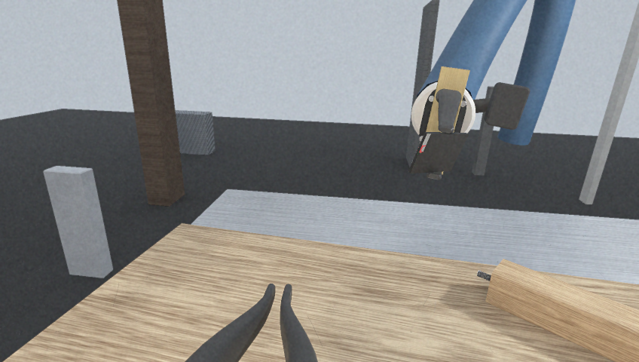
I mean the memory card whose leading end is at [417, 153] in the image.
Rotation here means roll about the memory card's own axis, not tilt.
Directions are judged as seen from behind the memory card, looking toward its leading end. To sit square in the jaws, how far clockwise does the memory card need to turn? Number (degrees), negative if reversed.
11
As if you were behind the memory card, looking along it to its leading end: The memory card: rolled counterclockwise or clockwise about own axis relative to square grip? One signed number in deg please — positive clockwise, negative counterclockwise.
-11
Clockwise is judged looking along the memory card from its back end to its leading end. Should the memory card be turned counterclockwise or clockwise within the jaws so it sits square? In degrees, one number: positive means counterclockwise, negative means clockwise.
-11
